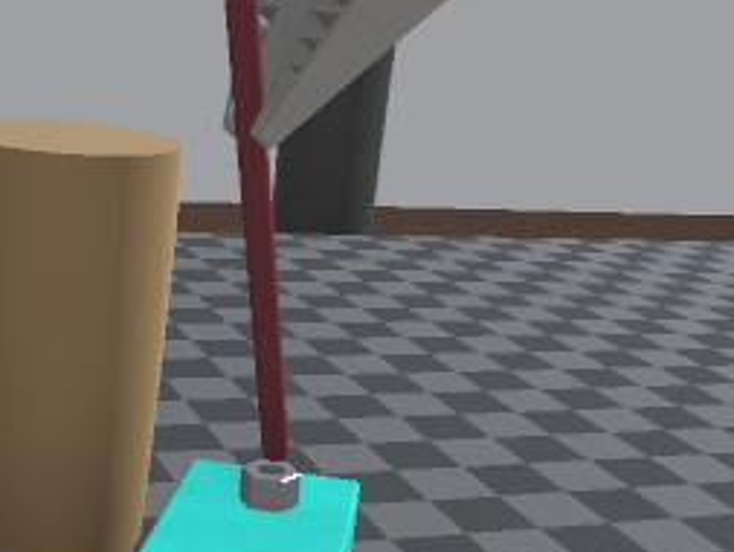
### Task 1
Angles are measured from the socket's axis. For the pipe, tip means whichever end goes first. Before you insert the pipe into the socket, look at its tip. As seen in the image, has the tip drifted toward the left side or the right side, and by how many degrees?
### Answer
The right side, 9 degrees

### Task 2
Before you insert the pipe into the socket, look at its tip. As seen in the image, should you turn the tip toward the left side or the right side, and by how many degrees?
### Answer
The left side, 9 degrees

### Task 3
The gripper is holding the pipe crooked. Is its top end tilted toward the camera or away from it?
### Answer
toward
